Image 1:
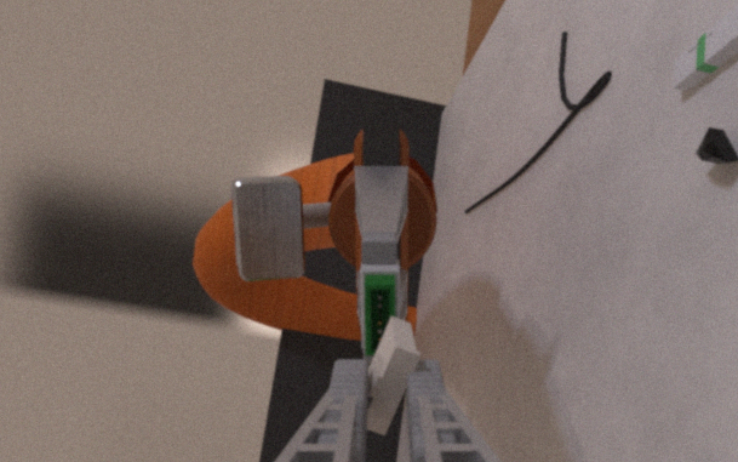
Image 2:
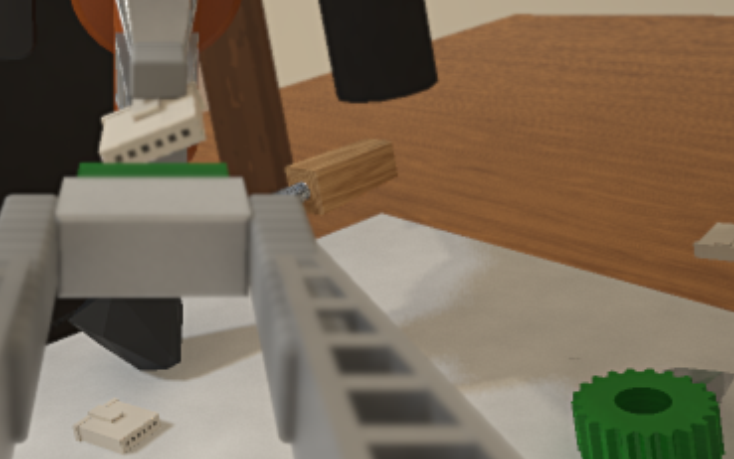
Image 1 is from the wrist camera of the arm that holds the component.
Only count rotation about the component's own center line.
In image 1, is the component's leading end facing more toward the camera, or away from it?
away
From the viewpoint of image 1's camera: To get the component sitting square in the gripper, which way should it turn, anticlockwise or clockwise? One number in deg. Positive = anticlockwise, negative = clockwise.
22
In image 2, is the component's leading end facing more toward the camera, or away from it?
toward
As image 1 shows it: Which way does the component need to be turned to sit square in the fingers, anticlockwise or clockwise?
anticlockwise
